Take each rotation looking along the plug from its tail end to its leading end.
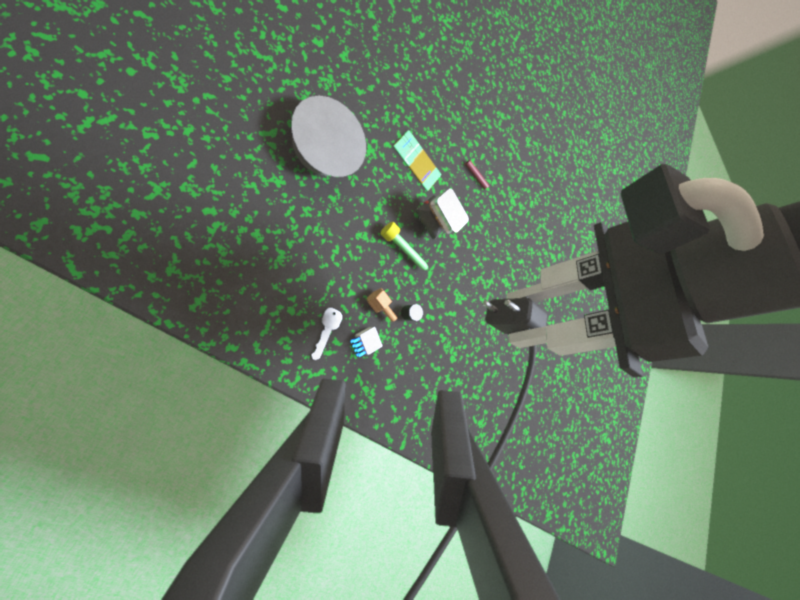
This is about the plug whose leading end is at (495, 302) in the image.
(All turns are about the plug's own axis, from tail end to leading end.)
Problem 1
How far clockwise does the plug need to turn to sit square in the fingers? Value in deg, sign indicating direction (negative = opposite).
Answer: 12
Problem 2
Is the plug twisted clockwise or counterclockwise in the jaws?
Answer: counterclockwise
